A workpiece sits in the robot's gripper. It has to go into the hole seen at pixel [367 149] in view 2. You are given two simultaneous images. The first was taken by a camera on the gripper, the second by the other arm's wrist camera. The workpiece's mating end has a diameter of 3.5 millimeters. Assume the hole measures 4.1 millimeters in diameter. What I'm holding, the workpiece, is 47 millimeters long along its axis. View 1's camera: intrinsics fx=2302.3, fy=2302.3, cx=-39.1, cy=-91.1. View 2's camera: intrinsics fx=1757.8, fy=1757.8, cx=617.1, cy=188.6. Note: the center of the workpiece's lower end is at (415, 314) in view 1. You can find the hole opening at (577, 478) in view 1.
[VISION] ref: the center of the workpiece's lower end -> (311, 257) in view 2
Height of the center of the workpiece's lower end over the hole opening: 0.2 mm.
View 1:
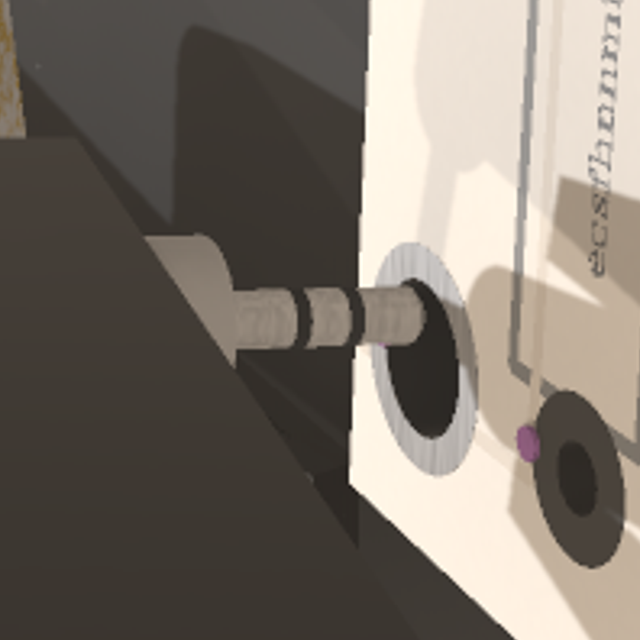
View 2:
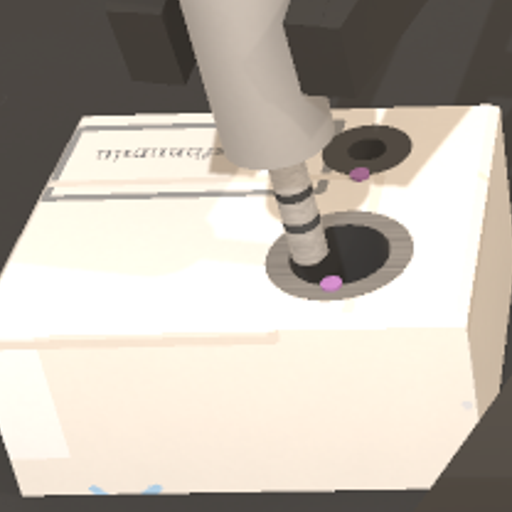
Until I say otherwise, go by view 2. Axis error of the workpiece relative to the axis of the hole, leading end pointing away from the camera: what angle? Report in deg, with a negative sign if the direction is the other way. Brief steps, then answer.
If it were straight, the workpiece would be seen about 54° from end-on
It's seen about 54° from end-on
Its rear end leans 54 - 54 = 0°
So: 0

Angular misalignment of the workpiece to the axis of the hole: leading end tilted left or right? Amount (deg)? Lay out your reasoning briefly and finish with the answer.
Leading end at (311, 257)
20 mm back along its center line: (264, 82)
If it were straight, that would be at (277, 79)
The difference has a component of 13.4 px left
At about 11.36 px/mm, that's 13.4 / 11.36 = 1.2 mm
Its rear end leans asin(1.2 / 20) = 3° that way, so its leading end points right
So: right, 3°

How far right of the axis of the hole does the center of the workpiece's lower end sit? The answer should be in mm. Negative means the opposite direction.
-7.3

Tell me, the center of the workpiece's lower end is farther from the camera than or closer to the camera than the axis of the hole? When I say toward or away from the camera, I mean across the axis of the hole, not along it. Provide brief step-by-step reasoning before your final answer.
View 2: leading end at (311, 257), hole at (367, 149)
View 1: leading end at (415, 314), hole at (577, 478)
Let g be the gap along the axis, d the offset away from view 2's camera, and s the offset to the right in view 2
s ≈ -7.3 mm
In view 2 it looks -9.4 mm out along the axis: 0.84 g + 0.54 d + 0.01 s = -9.4
In view 1 it looks 7.8 mm out along the axis: 0.87 g - 0.48 d + 0.11 s = 7.8
Solving: g = 0.2 mm, d = -17.6 mm
So: closer
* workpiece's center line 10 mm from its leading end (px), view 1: (265, 319)
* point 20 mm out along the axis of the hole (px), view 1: (236, 519)
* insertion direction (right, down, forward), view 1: [0.96, -0.04, 0.28]
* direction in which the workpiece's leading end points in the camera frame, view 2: [0.11, 0.81, 0.58]
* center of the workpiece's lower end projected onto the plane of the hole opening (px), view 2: (311, 259)
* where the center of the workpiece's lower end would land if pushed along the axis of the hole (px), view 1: (418, 314)

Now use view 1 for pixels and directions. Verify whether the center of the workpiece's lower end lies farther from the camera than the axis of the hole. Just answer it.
yes
